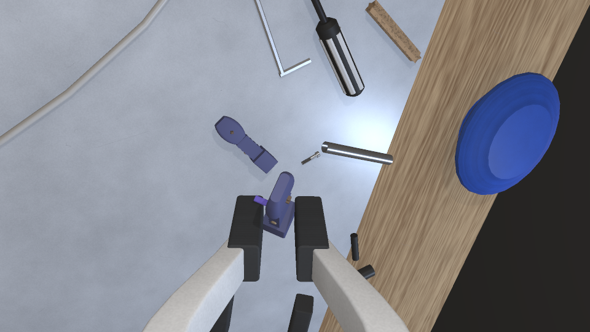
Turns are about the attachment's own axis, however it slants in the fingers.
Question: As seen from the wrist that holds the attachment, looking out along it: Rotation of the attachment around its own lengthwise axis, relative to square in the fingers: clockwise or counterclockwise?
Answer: clockwise
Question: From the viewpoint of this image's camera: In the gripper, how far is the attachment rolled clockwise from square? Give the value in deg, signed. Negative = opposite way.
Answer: +23
